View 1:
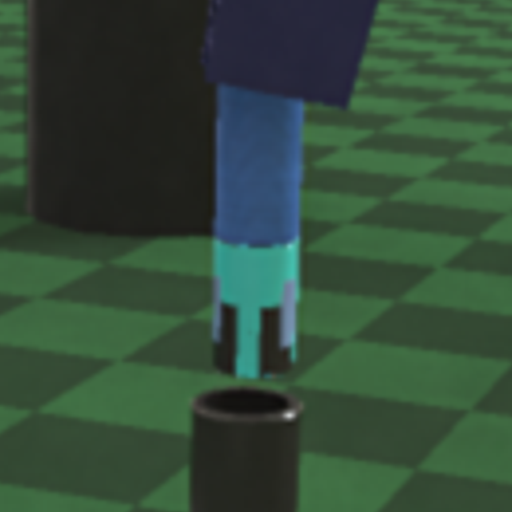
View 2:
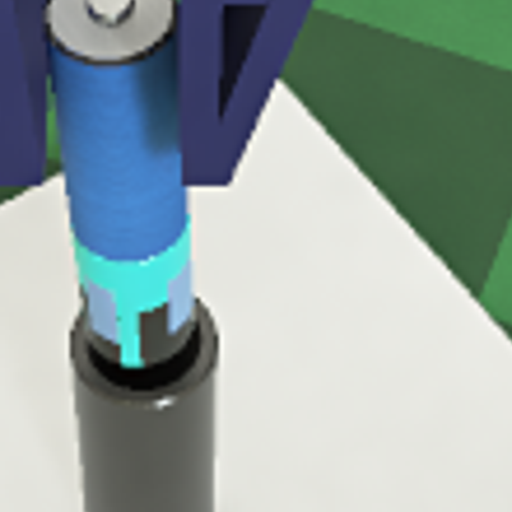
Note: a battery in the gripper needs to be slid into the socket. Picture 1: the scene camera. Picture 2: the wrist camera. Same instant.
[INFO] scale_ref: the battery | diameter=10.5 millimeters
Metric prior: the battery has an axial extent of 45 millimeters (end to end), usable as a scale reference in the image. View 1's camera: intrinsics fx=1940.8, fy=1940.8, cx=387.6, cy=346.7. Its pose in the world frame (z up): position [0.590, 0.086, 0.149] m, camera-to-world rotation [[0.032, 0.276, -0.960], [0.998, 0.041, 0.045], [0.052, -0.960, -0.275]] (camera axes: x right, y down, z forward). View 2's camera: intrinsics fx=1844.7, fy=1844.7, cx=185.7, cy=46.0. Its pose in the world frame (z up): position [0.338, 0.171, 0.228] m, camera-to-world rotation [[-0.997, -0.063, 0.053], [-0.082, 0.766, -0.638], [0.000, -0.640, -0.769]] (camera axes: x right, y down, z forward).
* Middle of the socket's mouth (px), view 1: x=246, y=401
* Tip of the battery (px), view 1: x=253, y=367
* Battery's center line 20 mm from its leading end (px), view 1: x=257, y=216
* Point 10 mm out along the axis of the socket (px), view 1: x=249, y=327
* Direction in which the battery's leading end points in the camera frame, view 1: [-0.05, 0.95, 0.30]
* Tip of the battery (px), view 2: x=139, y=319
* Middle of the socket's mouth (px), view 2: x=143, y=339
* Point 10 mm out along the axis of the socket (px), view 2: x=141, y=283
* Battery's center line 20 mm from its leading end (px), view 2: x=127, y=195
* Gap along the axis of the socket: 4.8 mm
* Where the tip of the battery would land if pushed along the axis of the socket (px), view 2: x=140, y=345
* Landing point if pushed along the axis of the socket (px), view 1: x=252, y=402

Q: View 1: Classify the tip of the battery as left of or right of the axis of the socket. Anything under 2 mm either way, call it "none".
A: none

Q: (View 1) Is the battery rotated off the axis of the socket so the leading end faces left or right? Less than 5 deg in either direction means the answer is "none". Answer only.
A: none

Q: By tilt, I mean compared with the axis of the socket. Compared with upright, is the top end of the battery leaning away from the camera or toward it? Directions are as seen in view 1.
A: toward

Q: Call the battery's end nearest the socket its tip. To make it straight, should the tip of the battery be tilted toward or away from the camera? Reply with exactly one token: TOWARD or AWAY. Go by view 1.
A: TOWARD

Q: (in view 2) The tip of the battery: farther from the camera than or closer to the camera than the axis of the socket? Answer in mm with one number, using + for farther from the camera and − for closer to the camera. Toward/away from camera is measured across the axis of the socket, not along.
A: -0.6
